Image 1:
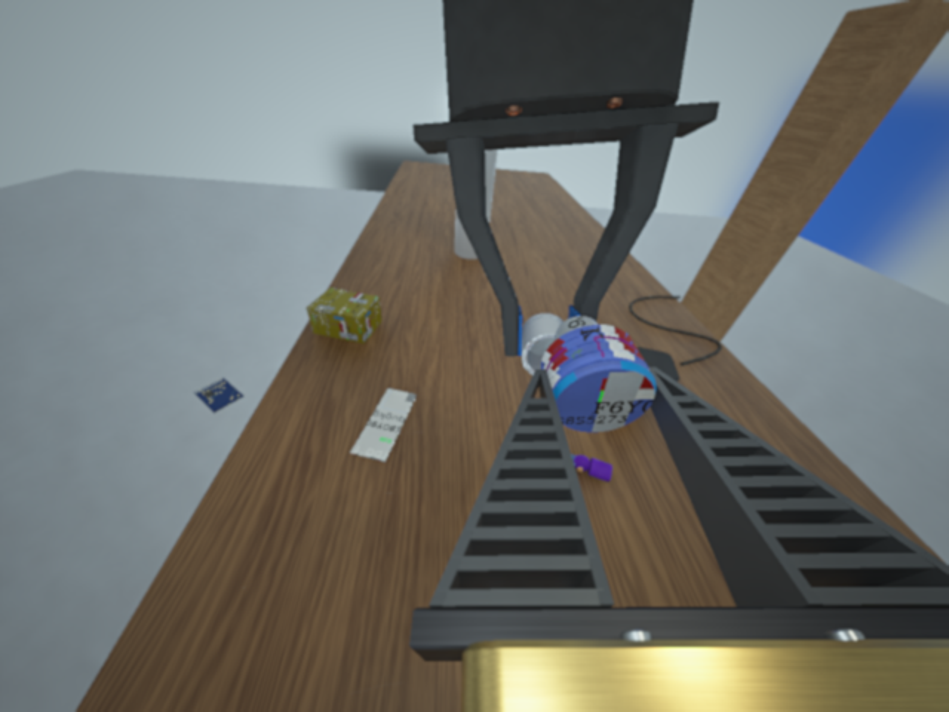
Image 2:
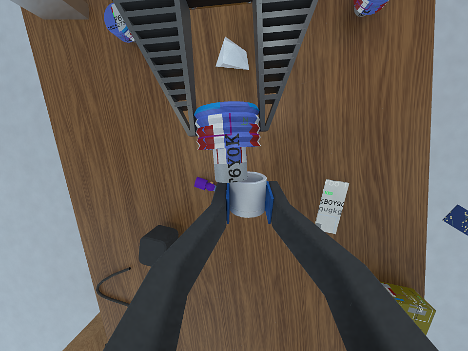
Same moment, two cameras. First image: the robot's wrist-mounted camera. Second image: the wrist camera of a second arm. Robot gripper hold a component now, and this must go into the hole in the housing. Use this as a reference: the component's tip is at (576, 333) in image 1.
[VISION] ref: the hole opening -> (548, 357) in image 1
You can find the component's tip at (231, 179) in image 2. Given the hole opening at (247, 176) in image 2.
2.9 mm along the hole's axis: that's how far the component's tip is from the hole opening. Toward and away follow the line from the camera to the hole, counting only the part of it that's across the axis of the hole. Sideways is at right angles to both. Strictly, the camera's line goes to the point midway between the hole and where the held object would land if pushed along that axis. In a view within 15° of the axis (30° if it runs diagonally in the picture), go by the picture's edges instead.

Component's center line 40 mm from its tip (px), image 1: (603, 403)
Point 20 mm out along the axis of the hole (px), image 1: (554, 382)
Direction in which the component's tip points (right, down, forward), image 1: [0.00, -0.66, 0.75]
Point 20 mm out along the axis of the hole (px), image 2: (248, 146)
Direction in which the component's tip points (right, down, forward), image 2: [0.07, 0.99, 0.14]
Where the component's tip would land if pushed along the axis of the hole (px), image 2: (231, 184)
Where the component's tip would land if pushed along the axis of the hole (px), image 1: (575, 330)
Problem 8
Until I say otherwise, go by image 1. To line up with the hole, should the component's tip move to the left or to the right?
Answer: Left
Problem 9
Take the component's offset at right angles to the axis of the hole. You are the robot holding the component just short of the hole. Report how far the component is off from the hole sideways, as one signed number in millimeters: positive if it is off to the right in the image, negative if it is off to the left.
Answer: +14.9 mm
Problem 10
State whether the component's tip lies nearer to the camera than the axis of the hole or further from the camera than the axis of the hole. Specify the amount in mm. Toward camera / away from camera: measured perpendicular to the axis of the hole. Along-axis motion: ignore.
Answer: Nearer, 10.0 mm
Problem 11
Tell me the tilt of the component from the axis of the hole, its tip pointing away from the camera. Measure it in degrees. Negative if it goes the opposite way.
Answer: -11
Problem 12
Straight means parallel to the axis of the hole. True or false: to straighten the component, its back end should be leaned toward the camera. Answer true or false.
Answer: true
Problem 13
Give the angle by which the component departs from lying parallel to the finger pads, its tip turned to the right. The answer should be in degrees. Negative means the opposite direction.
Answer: 0
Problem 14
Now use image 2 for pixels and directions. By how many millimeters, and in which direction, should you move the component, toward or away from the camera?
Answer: 14.8 mm away from the camera
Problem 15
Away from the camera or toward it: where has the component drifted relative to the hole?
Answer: Toward it
